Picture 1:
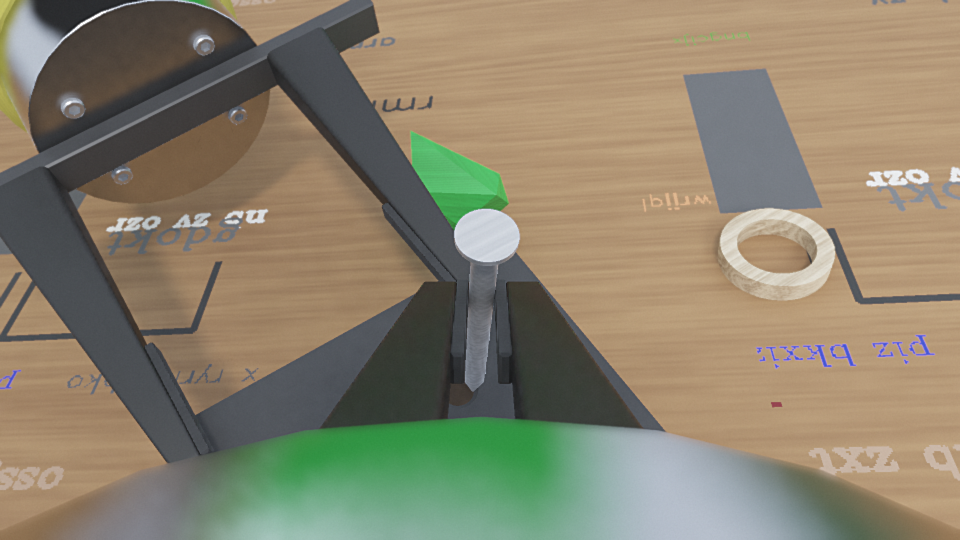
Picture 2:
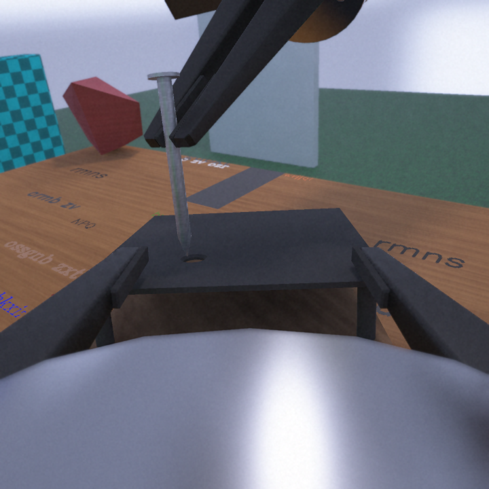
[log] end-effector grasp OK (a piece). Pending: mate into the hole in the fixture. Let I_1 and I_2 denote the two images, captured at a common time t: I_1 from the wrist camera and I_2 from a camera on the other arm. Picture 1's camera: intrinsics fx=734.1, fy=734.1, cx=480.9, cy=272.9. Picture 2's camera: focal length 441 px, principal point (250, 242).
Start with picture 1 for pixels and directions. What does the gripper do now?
Tilt the piece's tail end 3 degrees to the left, pivoting on its tip. Shift the piece 3.0 mm to the left. Then guide it straight in.
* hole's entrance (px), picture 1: (457, 389)
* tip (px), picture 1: (472, 390)
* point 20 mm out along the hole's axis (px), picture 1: (454, 343)
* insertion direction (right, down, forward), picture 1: [0.00, 0.54, 0.84]
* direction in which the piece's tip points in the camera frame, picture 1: [-0.05, 0.54, 0.84]
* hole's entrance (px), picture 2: (193, 258)
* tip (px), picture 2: (187, 256)
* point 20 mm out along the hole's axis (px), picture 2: (187, 193)
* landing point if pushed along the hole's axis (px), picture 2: (187, 256)
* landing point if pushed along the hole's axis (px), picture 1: (472, 390)
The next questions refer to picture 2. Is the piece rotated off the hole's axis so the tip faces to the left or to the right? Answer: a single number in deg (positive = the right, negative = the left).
2
